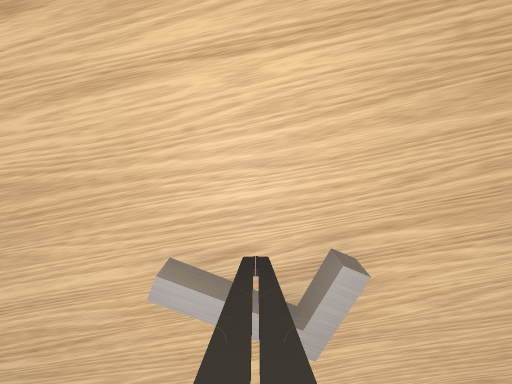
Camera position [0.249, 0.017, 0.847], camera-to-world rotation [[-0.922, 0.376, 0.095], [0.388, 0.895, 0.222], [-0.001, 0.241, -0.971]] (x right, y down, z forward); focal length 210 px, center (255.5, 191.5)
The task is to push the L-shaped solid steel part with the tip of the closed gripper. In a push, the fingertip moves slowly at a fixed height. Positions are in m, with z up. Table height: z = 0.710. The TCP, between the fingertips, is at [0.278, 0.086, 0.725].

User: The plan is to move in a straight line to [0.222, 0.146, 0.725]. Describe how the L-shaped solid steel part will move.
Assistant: It slides, and turns clockwise by about 25° (seen from above).

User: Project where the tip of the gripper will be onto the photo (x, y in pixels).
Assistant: [364, 301]

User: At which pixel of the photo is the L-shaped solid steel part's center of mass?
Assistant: [268, 304]
